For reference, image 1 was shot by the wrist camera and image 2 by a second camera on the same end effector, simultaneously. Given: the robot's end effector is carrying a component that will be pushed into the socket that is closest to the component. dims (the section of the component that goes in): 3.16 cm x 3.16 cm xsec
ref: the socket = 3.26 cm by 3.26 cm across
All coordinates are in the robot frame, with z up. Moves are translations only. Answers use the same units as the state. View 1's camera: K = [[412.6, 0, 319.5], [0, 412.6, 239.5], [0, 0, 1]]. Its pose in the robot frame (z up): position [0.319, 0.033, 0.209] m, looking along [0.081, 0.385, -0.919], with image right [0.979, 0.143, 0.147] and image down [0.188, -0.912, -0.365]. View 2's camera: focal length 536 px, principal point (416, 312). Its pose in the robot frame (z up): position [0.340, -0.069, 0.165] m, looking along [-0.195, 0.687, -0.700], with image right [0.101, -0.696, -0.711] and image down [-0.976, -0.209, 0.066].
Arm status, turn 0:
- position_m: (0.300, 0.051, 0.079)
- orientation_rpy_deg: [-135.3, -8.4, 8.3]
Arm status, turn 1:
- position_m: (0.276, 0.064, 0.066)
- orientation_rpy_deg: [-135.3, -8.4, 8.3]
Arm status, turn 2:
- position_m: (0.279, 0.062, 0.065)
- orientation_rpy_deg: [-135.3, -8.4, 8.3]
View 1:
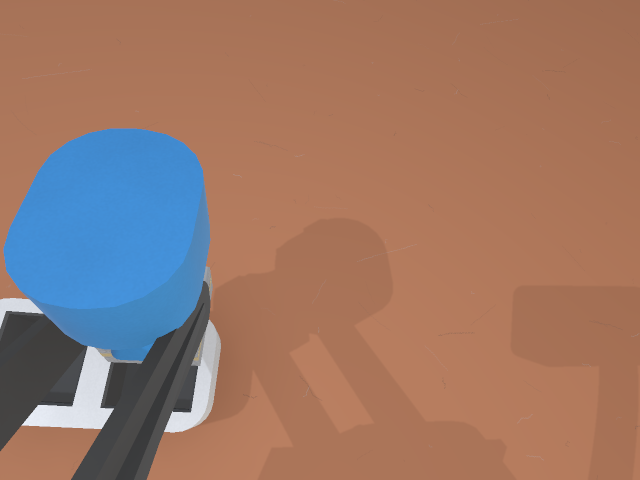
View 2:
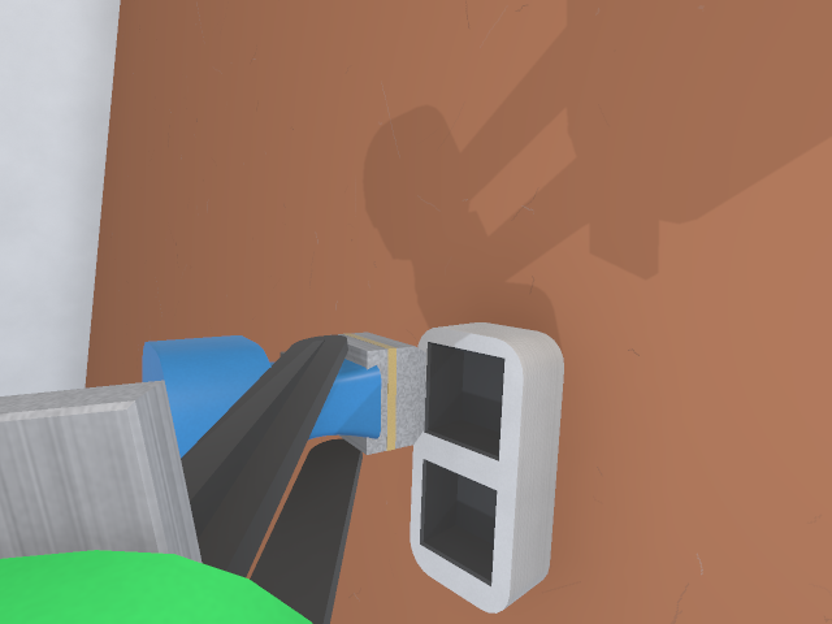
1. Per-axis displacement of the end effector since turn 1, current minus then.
(0.003, -0.002, -0.001)
